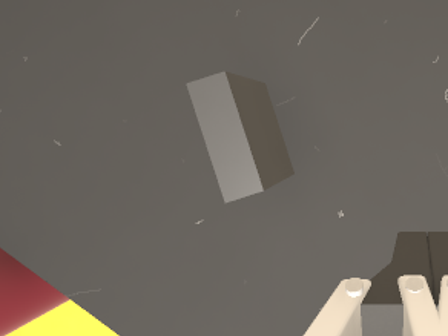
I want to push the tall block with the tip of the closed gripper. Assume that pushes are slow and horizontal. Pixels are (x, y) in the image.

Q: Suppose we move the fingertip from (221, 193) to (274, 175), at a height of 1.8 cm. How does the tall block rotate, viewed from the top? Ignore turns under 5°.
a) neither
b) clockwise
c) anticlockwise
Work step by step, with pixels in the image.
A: In the image, it goes mostly right.
The center of mass is at (247, 135). Projected to the push's height, it's at (255, 134).
The push's line passes below the center of mass.
Pushing right, below the center of mass, turns it counterclockwise.
Answer: c
